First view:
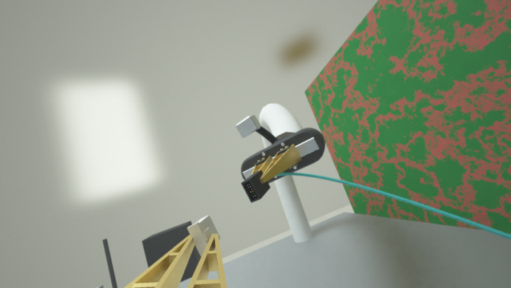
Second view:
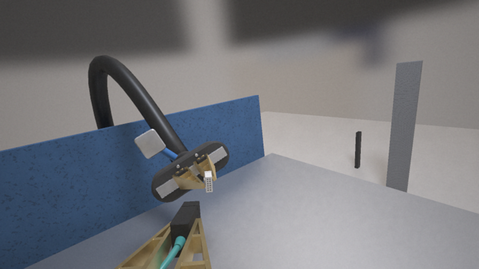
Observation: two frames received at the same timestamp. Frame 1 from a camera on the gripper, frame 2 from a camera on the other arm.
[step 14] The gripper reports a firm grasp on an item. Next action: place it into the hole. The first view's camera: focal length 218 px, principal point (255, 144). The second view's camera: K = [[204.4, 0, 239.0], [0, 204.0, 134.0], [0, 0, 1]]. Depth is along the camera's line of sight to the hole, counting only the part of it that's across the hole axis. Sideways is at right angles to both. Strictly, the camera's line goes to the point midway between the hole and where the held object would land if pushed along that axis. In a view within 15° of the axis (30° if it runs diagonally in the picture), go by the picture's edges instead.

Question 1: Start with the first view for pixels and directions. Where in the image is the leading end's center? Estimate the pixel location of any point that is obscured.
(210, 228)
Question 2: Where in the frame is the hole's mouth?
(250, 191)
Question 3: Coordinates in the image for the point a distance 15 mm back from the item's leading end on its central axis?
(200, 238)
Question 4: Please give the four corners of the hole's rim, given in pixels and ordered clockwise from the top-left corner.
(243, 184), (249, 181), (258, 198), (251, 200)
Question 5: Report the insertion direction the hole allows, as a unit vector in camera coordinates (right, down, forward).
[0.37, -0.17, 0.91]
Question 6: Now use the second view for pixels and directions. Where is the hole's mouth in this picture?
(192, 215)
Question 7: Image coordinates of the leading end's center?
(209, 184)
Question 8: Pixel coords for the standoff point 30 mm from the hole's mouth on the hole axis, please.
(200, 199)
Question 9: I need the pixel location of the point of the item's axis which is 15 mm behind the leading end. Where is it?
(208, 179)
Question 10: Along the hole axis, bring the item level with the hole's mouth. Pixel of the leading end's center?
(195, 215)
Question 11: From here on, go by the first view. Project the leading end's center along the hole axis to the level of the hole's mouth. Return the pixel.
(249, 191)
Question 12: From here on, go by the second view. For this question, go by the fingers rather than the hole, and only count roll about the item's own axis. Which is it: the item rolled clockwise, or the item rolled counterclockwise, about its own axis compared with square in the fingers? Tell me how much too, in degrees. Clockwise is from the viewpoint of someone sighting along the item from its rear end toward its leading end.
counterclockwise, 26 degrees
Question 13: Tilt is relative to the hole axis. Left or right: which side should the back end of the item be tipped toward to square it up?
Right
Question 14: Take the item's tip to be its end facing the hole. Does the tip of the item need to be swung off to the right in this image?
No.
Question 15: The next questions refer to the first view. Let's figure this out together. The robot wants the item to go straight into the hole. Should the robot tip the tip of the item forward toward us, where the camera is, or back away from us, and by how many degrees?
Forward toward us, 12 degrees.
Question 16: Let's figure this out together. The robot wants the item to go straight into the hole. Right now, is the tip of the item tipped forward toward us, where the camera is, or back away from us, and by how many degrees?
Back away from us, 12 degrees.
